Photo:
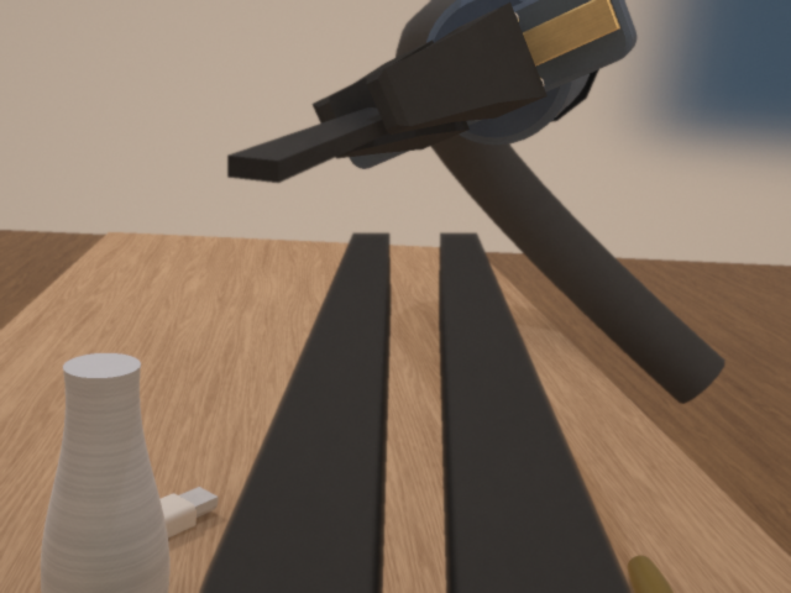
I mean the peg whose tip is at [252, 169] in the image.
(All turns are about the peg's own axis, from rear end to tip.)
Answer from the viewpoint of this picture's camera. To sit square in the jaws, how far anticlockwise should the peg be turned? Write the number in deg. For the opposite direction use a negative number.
27
